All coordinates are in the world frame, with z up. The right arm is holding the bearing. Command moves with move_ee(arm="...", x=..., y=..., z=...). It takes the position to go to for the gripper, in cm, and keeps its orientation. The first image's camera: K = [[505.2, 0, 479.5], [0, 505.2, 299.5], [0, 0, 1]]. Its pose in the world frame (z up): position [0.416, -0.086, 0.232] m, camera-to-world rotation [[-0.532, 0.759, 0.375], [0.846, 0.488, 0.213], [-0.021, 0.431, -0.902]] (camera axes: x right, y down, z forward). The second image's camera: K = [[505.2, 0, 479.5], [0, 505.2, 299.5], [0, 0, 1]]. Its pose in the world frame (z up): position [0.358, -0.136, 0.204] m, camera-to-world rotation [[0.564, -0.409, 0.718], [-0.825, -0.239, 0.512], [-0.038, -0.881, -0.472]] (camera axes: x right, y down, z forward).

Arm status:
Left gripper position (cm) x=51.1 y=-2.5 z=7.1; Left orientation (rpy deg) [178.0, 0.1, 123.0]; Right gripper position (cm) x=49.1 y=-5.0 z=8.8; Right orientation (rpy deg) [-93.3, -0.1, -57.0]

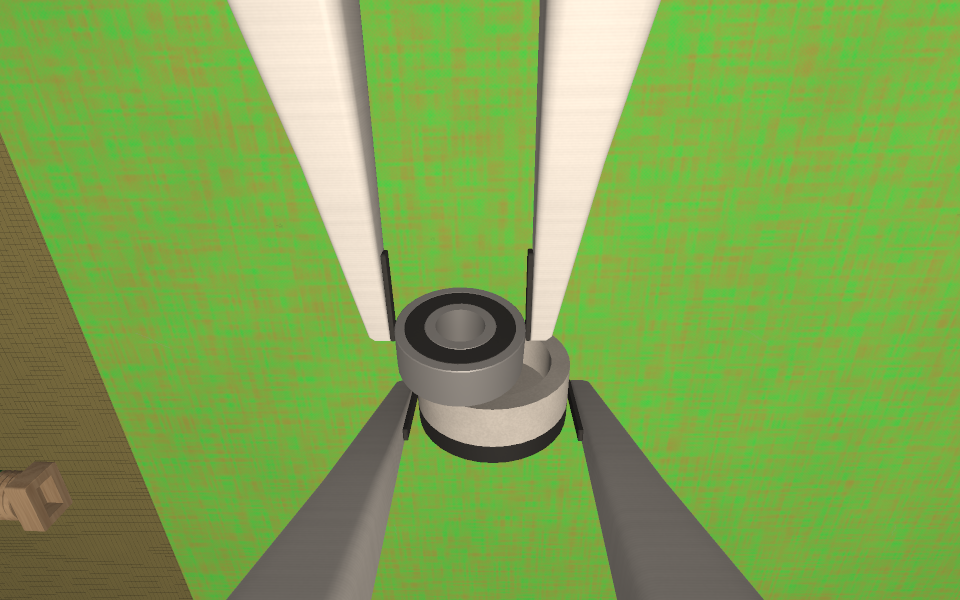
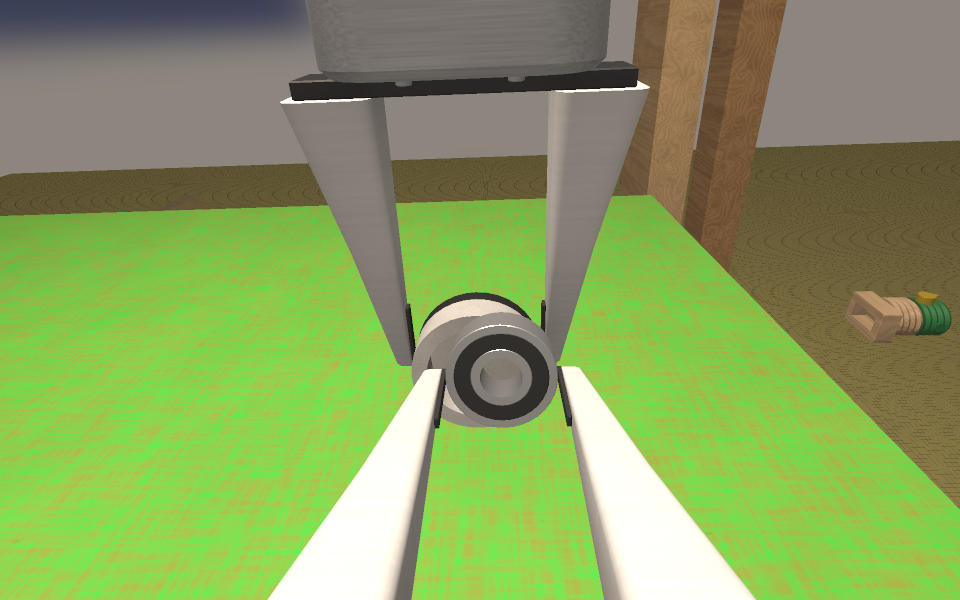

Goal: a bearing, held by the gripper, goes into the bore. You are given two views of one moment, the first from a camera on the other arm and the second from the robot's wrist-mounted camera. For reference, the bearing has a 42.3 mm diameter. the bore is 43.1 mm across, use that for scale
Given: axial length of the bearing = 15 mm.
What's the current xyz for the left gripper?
x=51.1 y=-2.5 z=7.1

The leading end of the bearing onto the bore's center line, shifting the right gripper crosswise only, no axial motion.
move_ee(arm="right", x=48.5, y=-4.1, z=7.7)

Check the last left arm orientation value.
[178.0, 0.1, 123.0]
